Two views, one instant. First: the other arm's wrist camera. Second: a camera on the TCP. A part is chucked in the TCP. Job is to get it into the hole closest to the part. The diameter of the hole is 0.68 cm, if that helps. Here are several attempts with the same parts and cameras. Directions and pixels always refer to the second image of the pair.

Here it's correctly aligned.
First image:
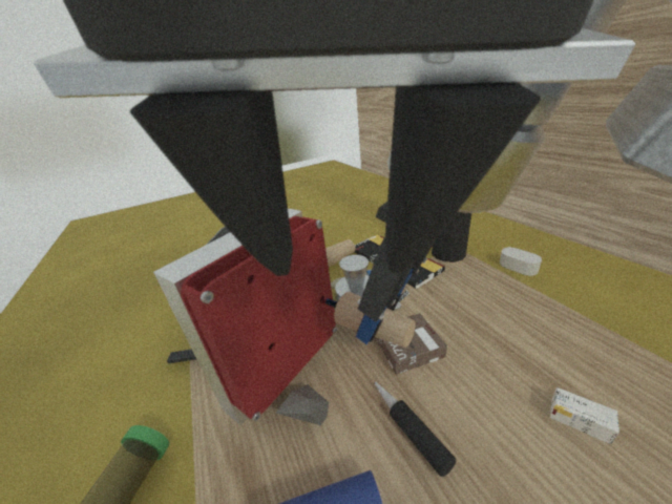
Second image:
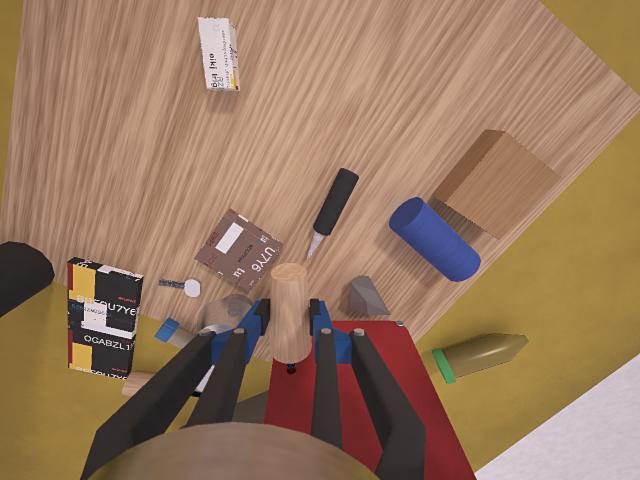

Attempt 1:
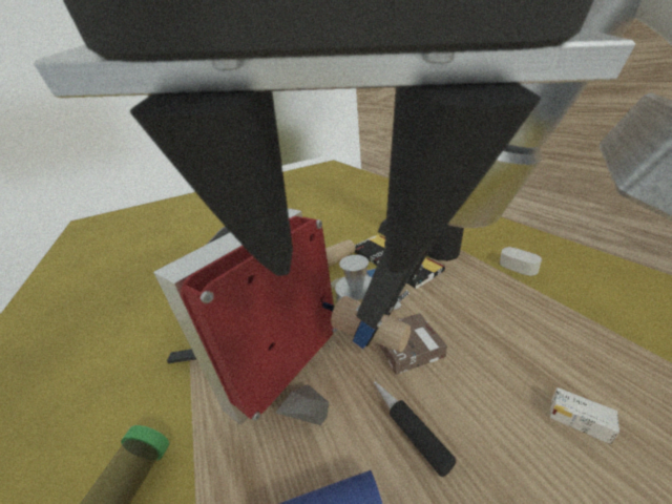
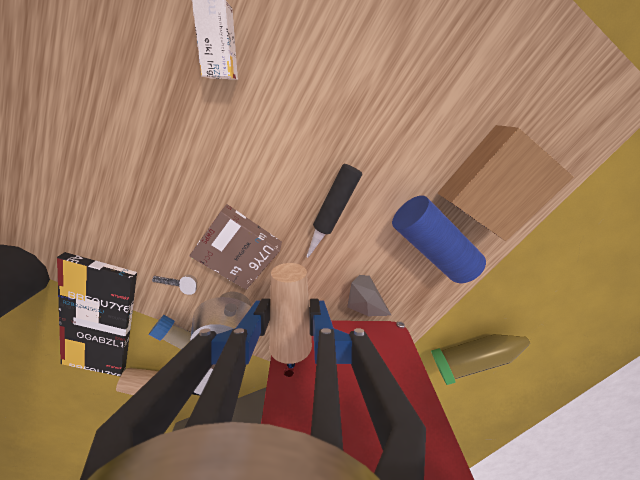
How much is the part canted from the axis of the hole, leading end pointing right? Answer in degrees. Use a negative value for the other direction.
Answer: +1
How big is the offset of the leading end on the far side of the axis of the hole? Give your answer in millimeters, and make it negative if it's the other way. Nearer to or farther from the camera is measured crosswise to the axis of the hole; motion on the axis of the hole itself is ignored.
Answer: +4
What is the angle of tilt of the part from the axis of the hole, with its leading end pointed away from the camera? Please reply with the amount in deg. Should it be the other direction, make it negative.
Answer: -2
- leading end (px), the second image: (291, 365)
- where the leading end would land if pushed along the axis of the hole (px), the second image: (291, 366)

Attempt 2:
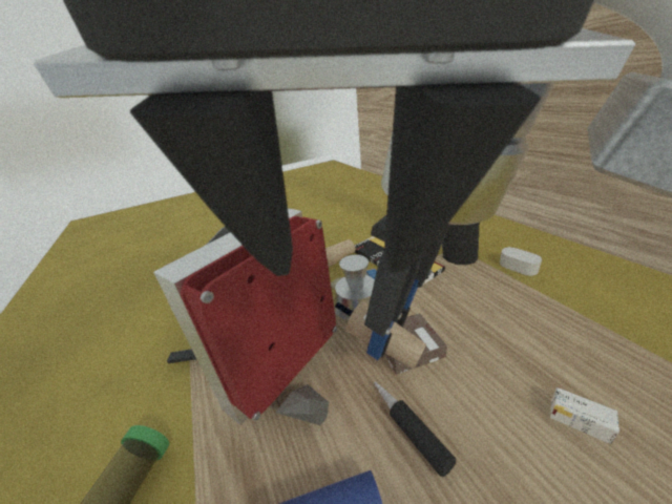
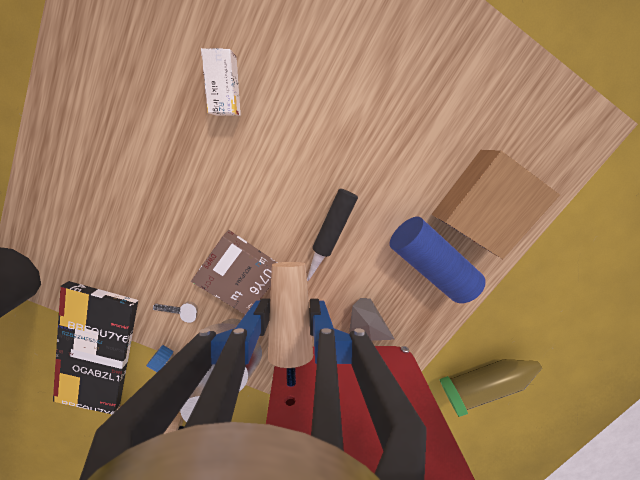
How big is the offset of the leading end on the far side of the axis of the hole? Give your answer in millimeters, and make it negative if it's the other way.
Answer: -2
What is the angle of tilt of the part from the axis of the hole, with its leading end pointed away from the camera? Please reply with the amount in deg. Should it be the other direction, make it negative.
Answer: -16
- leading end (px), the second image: (291, 384)
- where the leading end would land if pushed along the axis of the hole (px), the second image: (291, 402)

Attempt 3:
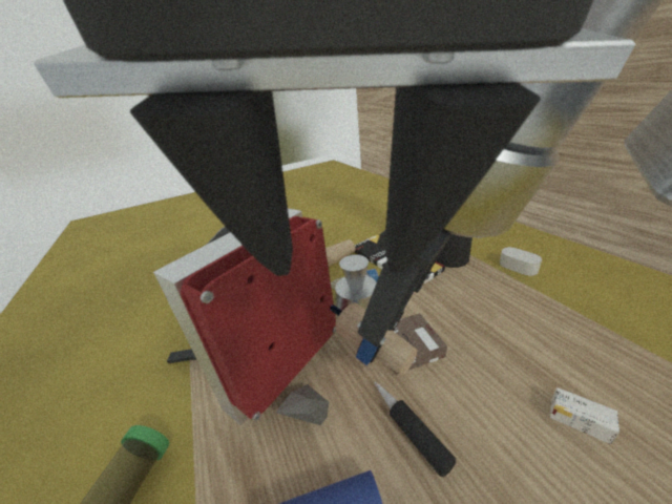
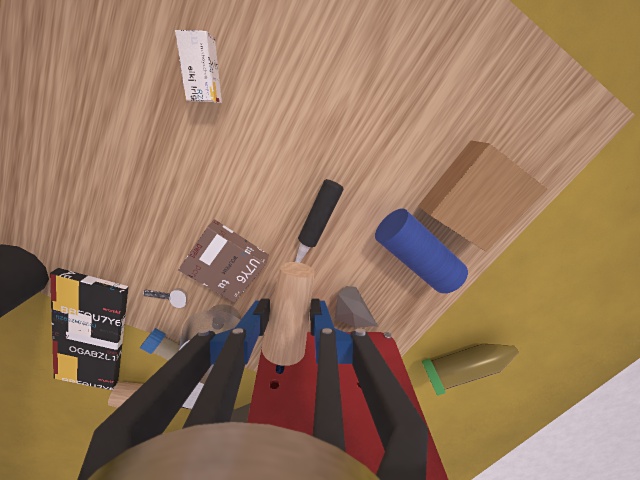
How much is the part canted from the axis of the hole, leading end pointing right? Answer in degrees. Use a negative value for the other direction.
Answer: -10
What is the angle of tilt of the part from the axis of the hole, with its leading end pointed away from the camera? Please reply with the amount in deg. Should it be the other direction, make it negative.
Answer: -5
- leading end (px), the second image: (279, 370)
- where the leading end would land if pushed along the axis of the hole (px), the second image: (280, 383)

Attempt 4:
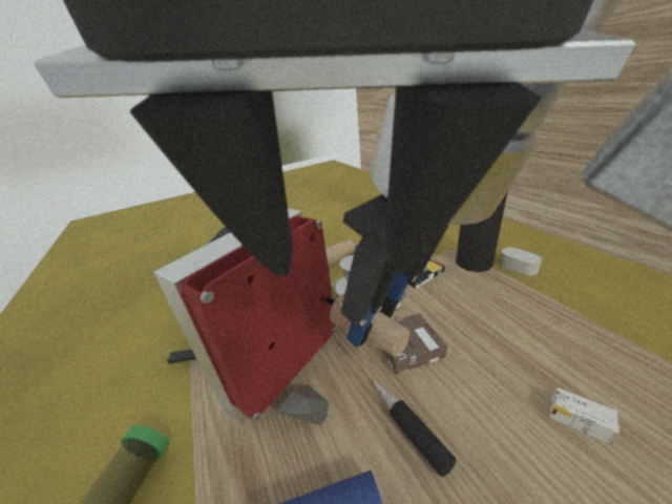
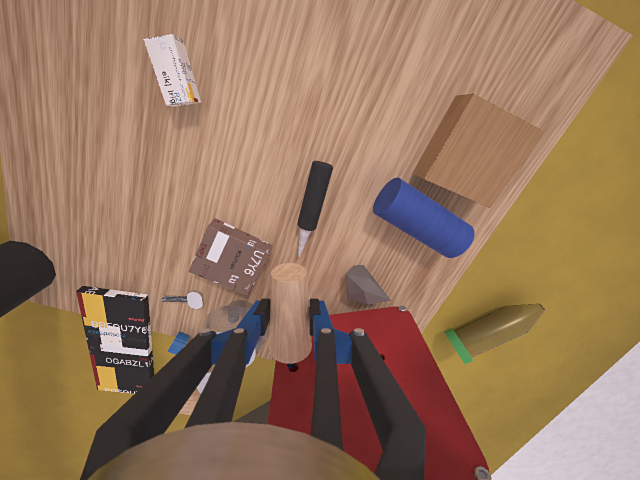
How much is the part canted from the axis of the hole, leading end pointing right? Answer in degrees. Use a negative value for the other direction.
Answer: -9
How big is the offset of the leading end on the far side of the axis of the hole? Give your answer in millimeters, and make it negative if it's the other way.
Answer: -1
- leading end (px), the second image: (291, 365)
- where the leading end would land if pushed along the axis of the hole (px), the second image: (292, 369)
